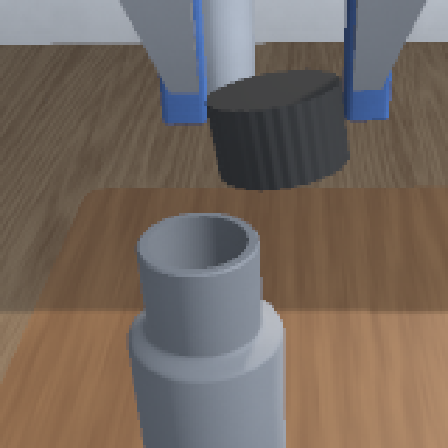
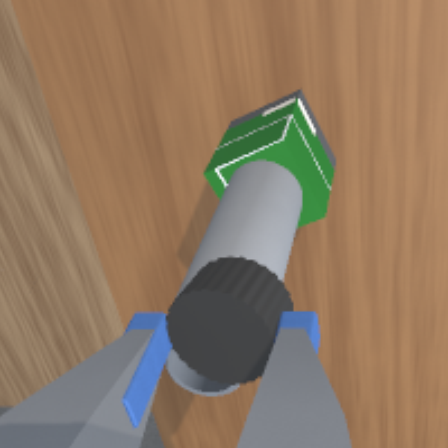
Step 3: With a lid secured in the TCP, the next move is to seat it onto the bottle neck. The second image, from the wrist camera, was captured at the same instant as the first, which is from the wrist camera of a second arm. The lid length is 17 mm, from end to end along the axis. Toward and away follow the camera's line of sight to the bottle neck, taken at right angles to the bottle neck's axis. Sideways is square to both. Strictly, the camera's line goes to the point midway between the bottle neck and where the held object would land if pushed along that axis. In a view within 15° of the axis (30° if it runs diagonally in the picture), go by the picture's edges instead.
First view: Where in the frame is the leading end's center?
x=284, y=164

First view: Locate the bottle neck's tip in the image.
x=198, y=241

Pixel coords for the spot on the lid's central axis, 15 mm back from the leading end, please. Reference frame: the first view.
x=273, y=97

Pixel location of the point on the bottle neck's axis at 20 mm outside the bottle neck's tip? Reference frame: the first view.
x=189, y=145

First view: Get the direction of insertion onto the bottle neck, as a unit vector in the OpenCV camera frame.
[0.01, 0.81, 0.59]

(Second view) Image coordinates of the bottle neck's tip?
x=204, y=369

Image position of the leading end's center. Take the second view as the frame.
x=243, y=304

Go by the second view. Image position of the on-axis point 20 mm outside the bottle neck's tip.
x=186, y=419

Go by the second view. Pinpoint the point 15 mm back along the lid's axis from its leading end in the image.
x=222, y=335

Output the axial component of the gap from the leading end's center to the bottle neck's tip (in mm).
2.7 mm

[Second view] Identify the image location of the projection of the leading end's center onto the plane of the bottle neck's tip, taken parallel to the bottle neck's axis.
x=245, y=297

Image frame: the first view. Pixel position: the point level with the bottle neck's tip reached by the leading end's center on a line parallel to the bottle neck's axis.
x=284, y=175

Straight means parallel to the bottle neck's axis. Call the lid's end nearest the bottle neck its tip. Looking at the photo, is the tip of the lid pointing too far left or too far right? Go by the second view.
It's pointing too far right.

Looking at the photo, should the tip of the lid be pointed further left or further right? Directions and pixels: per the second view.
It should be pointed further left.

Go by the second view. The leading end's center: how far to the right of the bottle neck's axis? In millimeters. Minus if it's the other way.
4.5

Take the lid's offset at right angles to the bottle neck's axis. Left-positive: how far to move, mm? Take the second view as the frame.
4.5 mm

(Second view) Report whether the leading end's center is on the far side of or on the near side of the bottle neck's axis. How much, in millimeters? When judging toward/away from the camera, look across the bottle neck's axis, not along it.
Near side, 31.8 mm

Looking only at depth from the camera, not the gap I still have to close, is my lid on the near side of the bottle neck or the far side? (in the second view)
It's on the near side.

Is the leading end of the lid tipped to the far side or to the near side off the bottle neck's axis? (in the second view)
Far side

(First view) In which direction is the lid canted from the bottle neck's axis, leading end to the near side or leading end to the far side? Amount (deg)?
Near side, 6 deg

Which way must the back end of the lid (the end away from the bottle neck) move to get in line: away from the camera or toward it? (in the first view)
Toward it

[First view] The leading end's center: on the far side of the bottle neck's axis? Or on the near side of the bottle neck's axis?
Far side

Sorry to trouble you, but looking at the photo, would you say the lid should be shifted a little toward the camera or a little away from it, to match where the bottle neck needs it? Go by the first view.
toward
